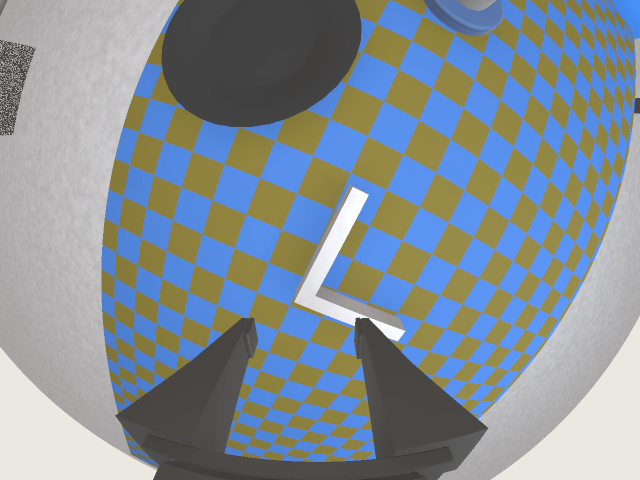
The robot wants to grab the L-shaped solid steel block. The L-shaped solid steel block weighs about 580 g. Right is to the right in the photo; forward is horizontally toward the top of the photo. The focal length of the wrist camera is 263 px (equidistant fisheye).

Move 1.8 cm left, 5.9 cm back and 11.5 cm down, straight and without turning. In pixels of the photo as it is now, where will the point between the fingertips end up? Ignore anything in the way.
[294, 308]

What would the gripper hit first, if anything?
The L-shaped solid steel block
